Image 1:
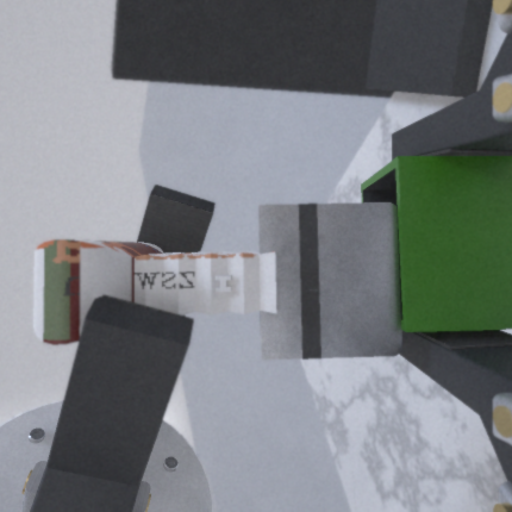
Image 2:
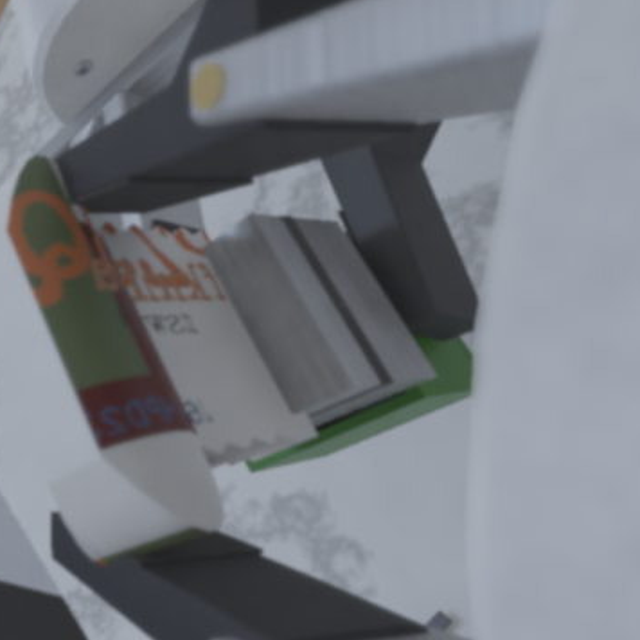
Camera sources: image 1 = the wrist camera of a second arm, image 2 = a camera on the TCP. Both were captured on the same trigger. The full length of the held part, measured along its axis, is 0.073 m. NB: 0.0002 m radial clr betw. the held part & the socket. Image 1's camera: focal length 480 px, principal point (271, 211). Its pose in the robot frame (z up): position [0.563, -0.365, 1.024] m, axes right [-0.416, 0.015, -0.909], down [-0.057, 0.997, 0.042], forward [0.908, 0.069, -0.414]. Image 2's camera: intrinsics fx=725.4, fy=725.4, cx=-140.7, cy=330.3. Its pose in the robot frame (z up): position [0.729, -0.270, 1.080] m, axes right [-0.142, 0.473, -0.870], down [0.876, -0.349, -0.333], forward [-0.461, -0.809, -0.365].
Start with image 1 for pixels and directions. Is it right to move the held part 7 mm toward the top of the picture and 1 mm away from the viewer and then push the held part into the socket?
Yes. It's already straight, so go ahead.

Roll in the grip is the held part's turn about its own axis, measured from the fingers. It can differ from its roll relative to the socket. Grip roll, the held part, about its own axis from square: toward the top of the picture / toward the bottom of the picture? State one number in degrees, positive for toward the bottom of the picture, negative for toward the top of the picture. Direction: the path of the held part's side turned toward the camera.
-28
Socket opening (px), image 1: (379, 245)
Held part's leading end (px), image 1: (380, 273)
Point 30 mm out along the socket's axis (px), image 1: (254, 248)
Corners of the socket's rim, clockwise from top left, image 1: (362, 190), (395, 167), (403, 320), (367, 306)
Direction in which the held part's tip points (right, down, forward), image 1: [1.00, -0.02, 0.03]
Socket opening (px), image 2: (279, 356)
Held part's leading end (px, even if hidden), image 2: (308, 336)
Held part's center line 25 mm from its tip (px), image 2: (230, 341)
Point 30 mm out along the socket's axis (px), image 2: (184, 364)
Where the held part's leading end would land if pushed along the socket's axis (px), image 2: (308, 336)
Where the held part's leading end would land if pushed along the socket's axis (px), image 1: (381, 273)

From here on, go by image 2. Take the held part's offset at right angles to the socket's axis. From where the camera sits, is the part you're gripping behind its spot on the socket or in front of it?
In front
